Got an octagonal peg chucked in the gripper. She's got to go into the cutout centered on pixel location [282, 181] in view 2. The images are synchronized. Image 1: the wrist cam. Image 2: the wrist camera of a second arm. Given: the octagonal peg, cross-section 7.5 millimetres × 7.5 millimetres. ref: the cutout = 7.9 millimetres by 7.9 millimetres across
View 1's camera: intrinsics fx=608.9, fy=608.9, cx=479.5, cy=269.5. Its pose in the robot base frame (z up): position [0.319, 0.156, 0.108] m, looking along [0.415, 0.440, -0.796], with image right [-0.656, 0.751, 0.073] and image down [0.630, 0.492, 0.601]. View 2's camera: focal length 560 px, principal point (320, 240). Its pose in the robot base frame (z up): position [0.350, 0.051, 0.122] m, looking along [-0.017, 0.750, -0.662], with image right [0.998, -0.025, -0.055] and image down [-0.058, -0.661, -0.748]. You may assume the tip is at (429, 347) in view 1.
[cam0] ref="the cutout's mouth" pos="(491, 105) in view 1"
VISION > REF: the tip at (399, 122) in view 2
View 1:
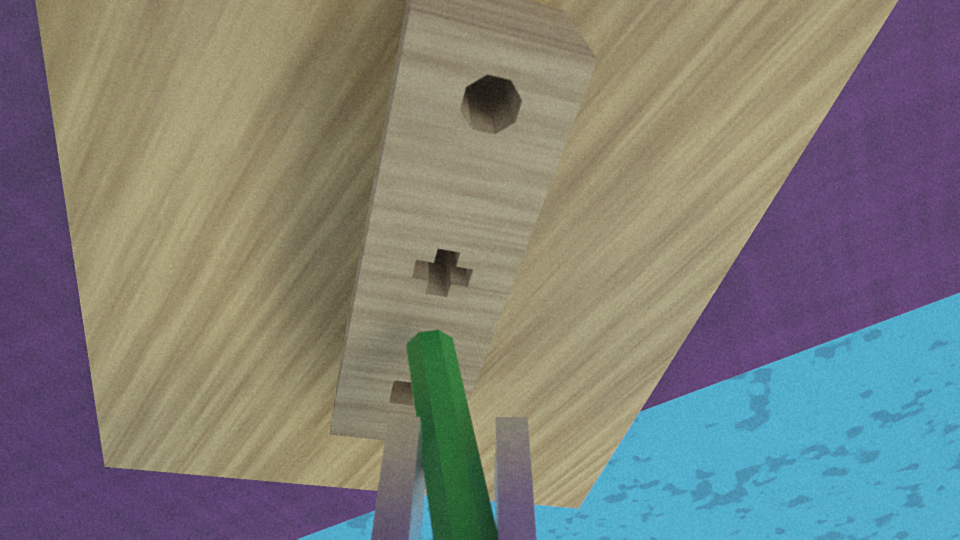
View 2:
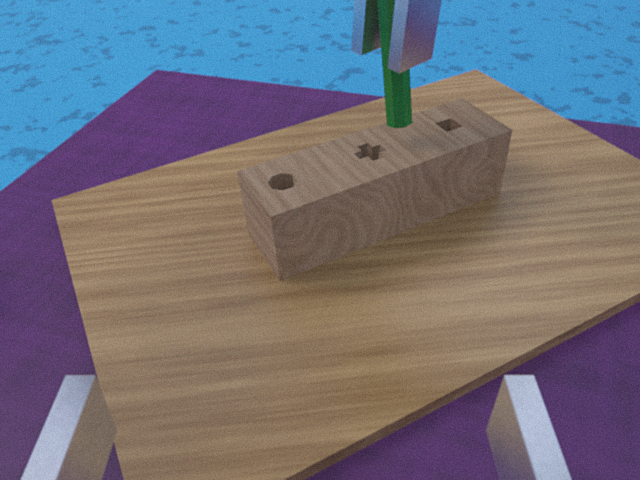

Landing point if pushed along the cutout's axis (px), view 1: (429, 320)
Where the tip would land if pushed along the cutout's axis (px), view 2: (398, 141)

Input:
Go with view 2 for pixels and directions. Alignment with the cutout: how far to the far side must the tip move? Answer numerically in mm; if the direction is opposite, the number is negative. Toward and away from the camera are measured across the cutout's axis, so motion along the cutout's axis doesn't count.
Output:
-18.6

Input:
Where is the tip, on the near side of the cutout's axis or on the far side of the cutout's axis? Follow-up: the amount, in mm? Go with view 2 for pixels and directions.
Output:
18.6 mm to the far side
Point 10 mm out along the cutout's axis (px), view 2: (278, 151)

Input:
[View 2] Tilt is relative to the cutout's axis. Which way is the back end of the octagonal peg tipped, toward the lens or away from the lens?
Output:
Away from the lens

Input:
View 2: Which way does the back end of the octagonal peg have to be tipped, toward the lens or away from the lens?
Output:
Toward the lens
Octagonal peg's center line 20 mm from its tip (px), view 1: (448, 447)
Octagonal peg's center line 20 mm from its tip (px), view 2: (395, 56)

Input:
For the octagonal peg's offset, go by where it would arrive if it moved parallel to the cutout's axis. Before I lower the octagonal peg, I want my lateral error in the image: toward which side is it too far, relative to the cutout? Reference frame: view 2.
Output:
The right.

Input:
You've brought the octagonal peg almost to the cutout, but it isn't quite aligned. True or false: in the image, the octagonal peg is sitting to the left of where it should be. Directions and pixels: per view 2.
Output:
False
